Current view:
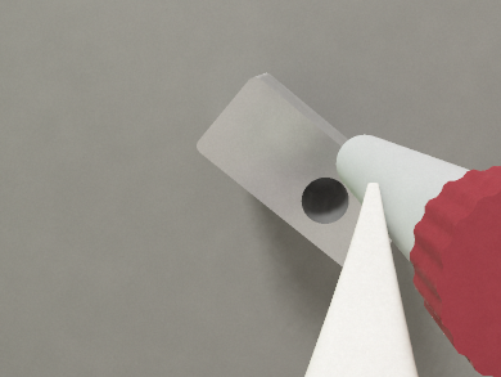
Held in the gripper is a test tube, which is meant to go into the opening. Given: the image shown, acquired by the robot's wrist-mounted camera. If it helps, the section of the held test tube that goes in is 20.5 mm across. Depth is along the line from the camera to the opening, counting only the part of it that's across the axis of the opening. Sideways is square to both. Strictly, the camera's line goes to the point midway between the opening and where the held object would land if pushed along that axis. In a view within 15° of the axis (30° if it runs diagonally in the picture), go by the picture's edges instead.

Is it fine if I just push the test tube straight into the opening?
Not yet. Tilt the test tube's rear end 5° left and 4° away from the camera, pivoting on its tip. Shift the test tube 19.8 mm left and 20.5 mm away from the camera. Then slide it straight in.
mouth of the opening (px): [325, 200]
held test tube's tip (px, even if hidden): [364, 163]
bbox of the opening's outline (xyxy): [301, 177, 348, 223]
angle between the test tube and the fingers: 34°
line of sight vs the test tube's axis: 15°
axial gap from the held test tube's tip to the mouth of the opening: 36.5 mm
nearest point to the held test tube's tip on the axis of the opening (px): [332, 234]
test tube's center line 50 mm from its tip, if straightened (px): [398, 214]
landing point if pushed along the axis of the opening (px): [350, 143]
